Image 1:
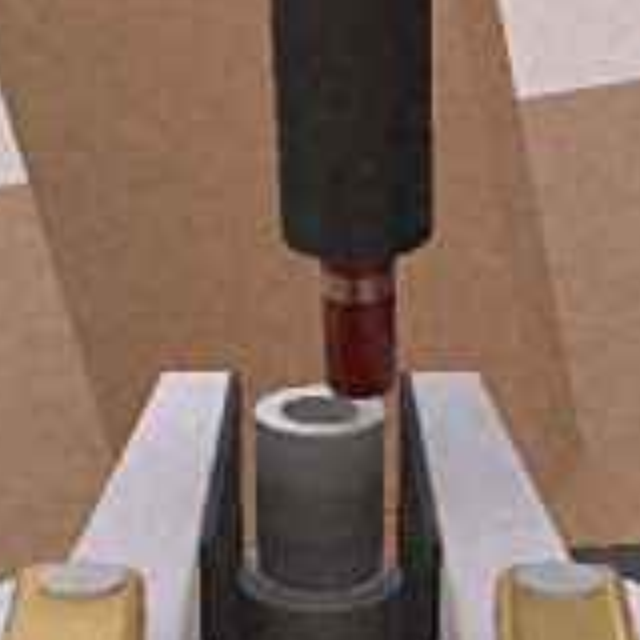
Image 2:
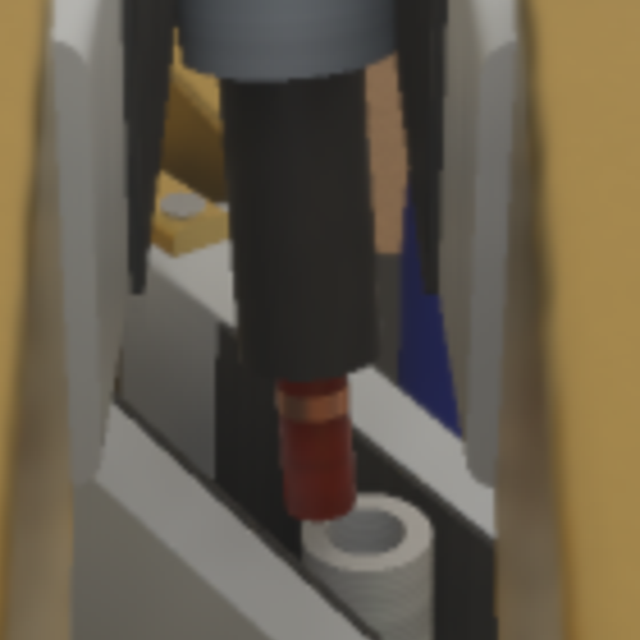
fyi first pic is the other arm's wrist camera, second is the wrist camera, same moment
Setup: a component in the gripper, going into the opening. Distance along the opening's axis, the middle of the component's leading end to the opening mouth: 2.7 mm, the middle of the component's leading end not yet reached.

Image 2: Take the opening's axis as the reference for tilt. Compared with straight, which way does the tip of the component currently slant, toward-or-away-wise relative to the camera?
Toward the camera
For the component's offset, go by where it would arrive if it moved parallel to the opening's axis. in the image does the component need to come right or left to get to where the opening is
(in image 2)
right
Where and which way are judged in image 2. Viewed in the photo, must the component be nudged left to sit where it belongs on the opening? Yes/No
No
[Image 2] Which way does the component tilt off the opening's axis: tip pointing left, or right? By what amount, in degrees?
Right, 2.5°
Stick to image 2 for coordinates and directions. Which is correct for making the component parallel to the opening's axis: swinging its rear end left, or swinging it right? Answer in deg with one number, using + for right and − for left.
+2.5
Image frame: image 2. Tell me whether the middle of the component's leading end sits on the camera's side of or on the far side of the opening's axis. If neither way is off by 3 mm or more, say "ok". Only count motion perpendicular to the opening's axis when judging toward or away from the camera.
ok
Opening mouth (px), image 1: [320, 409]
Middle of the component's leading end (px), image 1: [361, 383]
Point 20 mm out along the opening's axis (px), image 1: [320, 147]
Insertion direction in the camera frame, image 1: [0.00, 0.91, 0.42]
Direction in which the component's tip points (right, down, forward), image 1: [0.04, 0.85, 0.53]
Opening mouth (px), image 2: [366, 531]
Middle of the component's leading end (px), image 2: [320, 505]
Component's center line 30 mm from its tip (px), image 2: [294, 117]
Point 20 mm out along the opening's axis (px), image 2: [361, 291]
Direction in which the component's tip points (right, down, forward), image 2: [0.07, 0.99, 0.15]
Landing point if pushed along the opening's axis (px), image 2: [321, 536]
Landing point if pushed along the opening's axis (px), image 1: [361, 417]
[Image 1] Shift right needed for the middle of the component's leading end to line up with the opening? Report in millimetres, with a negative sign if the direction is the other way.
-3.1
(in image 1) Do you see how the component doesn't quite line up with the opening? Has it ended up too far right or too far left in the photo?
It's ended up too far right.
